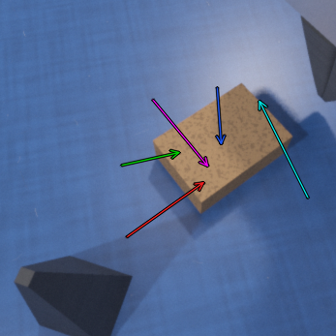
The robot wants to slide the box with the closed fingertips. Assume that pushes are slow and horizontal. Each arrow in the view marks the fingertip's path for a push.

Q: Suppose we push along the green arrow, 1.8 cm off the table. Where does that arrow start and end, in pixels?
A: From (121, 165) to (178, 152)

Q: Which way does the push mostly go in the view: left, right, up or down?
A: right

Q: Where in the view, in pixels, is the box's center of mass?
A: (221, 146)

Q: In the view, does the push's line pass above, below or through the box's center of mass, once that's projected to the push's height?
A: Through it

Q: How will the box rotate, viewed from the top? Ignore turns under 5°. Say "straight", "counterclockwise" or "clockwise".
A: straight
